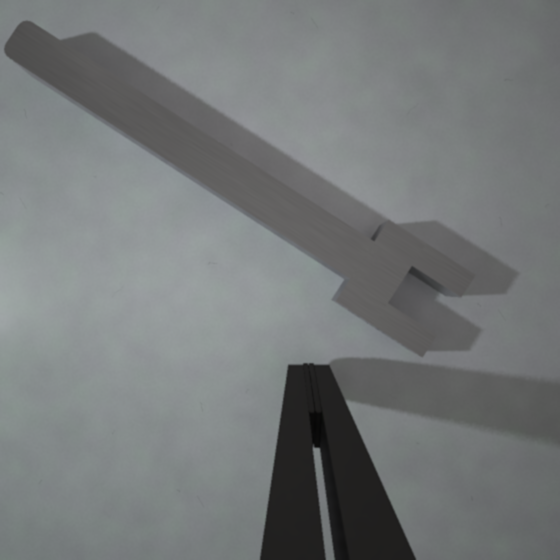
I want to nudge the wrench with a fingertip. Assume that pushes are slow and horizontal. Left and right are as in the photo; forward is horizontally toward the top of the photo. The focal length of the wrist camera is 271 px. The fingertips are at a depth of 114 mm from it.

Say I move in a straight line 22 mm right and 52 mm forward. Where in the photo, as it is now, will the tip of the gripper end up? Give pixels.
(360, 254)

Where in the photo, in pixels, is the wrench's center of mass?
(247, 189)

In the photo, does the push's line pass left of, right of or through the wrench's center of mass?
Right of it

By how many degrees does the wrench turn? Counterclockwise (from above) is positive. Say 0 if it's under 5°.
14
